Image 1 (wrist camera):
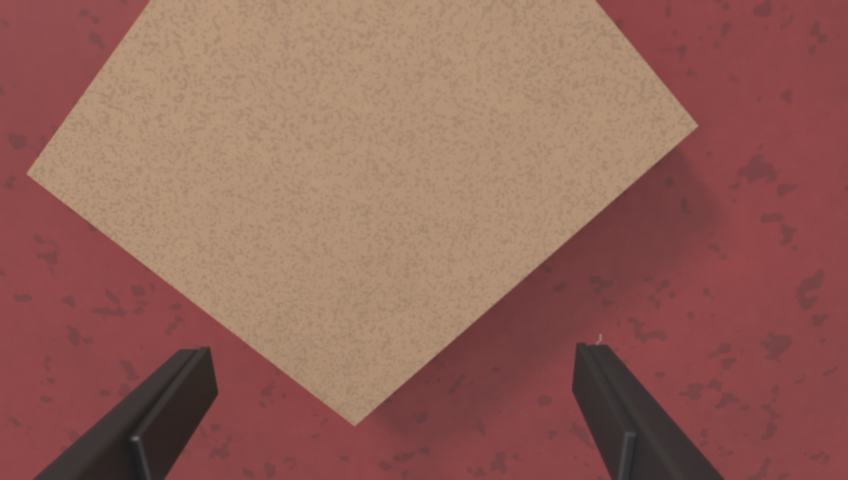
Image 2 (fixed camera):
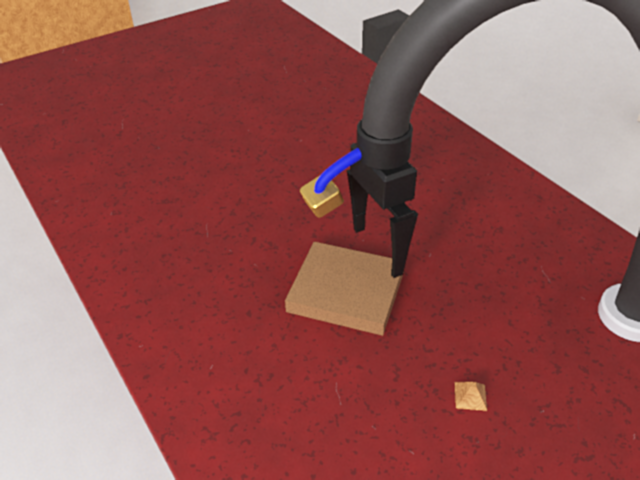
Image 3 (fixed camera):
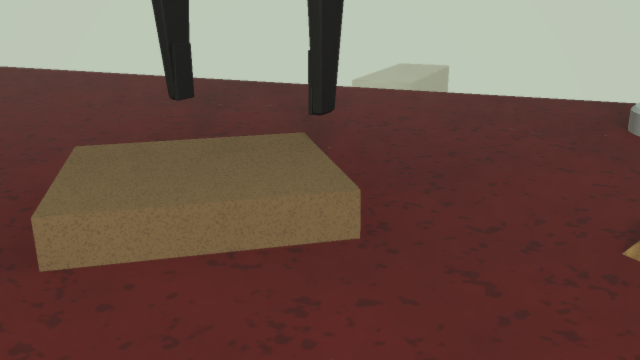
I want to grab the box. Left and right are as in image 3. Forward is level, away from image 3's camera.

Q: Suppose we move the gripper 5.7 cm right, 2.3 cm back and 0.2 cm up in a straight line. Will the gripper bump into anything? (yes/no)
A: no
